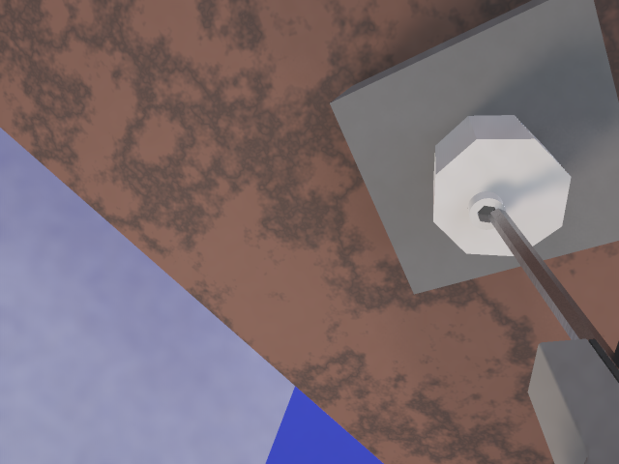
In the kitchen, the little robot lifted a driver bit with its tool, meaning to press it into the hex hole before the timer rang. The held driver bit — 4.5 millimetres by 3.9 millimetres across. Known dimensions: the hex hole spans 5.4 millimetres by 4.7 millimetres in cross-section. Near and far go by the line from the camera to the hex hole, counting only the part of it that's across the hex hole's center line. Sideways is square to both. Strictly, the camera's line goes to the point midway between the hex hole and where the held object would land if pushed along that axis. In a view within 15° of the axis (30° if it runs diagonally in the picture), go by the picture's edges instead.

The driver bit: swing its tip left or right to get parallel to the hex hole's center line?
right
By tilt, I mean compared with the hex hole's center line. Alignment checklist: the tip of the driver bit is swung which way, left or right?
left
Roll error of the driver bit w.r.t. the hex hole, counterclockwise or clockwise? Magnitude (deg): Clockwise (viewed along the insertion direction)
clockwise, 20.6°
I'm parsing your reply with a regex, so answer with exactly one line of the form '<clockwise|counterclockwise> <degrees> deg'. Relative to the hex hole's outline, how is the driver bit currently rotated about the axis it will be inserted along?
clockwise 20.6 deg
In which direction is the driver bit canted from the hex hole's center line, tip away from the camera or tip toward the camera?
toward
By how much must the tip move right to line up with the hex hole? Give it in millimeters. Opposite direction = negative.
-2.2
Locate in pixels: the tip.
(496, 215)
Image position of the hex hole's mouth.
(487, 214)
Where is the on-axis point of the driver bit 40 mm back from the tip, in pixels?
(572, 319)
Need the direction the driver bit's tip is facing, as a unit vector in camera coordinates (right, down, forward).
[-0.01, -0.53, 0.85]
